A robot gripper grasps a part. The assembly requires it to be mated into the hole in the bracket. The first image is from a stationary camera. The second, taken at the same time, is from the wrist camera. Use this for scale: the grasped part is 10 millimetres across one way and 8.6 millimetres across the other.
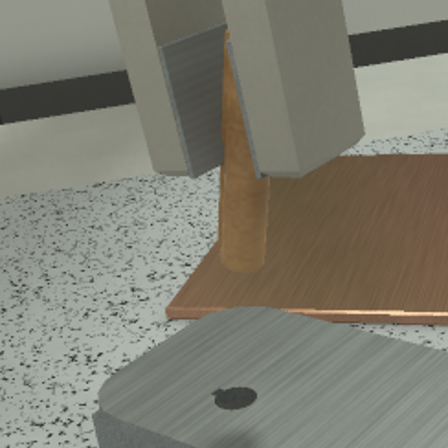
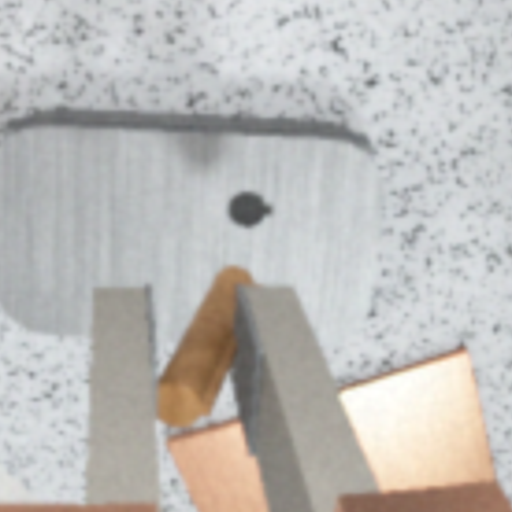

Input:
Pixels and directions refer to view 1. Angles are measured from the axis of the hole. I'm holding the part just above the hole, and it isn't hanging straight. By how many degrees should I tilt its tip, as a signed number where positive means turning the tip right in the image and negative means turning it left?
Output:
9.3°
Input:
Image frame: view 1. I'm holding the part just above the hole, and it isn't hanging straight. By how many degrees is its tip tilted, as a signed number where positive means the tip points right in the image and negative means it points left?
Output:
-9.3°
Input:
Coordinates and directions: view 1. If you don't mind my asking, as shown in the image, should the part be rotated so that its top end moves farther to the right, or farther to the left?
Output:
Its top end should move 9.3° farther to the left.
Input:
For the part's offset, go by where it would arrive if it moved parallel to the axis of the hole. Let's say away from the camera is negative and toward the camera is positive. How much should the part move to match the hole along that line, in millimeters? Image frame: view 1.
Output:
+1.4 mm
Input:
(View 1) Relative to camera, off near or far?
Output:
Far
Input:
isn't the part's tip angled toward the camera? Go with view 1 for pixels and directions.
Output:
no
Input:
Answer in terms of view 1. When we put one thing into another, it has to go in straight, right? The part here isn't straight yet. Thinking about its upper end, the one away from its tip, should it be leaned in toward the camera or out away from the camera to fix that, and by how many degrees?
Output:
Out away from the camera, 8.5 degrees.
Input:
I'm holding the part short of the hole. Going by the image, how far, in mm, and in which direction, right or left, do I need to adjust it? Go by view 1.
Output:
5.6 mm, left
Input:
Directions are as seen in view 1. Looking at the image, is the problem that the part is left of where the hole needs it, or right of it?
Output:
It's right of it.
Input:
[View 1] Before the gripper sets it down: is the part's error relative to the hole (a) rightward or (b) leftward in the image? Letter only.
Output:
a
